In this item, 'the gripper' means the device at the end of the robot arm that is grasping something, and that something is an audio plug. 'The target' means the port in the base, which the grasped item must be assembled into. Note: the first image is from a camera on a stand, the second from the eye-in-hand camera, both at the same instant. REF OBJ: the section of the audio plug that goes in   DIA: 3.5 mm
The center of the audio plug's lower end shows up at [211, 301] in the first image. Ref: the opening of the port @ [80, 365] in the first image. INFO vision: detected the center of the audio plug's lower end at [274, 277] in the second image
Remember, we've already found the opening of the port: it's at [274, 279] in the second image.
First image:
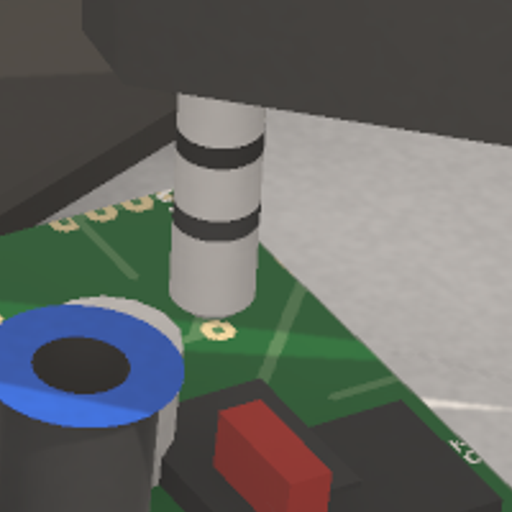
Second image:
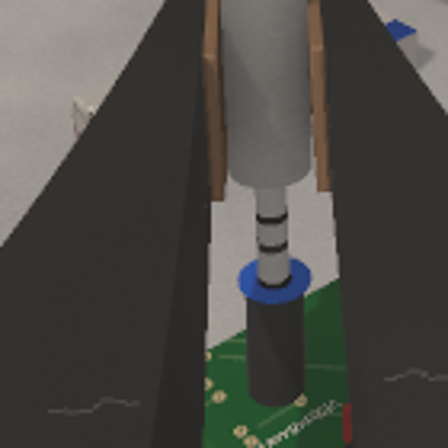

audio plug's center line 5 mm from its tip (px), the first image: [216, 200]
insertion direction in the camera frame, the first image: [-0.02, 0.78, 0.62]
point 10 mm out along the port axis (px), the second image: [273, 204]
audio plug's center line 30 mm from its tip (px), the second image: [265, 33]
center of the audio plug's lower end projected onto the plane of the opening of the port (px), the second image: [274, 308]
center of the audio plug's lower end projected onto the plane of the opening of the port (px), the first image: [203, 381]
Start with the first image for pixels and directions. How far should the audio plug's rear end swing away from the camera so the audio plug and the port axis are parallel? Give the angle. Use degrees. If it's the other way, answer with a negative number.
1
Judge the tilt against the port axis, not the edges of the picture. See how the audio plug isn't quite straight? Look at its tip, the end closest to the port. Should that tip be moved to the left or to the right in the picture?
Left
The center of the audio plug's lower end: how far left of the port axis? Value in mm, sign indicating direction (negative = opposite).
-5.1
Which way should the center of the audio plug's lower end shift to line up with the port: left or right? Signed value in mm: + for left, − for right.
5.1
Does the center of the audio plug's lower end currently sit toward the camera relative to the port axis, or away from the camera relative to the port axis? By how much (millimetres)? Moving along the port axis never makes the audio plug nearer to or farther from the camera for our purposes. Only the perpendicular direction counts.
toward, 0.3 mm
